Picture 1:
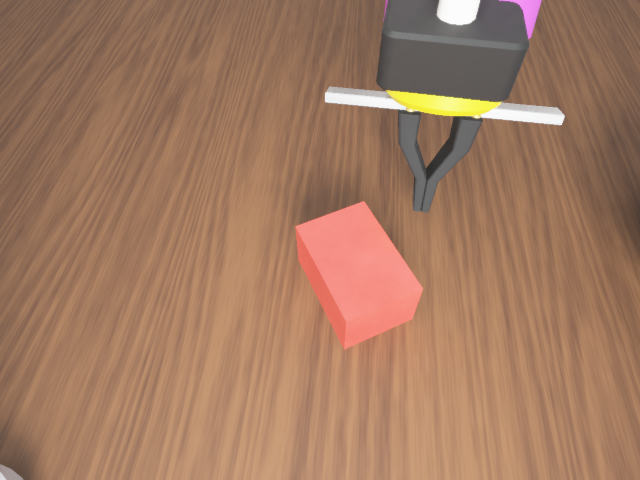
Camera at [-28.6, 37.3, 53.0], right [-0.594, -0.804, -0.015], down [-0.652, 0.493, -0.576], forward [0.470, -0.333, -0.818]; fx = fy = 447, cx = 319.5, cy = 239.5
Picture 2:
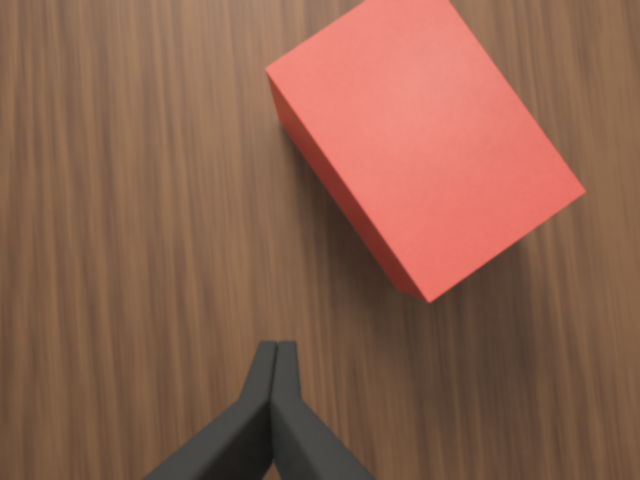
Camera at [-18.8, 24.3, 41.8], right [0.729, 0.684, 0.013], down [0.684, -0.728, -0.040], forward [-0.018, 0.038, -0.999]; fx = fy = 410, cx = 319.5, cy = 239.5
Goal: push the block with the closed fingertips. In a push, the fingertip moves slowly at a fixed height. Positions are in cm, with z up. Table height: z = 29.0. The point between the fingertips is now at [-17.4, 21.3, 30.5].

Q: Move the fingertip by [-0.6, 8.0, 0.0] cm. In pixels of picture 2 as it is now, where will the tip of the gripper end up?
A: [459, 143]

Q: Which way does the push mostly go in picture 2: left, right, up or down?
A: up

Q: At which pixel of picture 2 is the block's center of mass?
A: [407, 150]

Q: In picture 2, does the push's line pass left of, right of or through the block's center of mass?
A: Right of it

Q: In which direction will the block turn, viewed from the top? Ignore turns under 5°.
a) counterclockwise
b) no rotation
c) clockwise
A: a

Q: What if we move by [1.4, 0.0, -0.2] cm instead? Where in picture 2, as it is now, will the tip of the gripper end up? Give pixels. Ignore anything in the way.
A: [317, 404]

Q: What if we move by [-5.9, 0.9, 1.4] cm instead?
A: [123, 193]
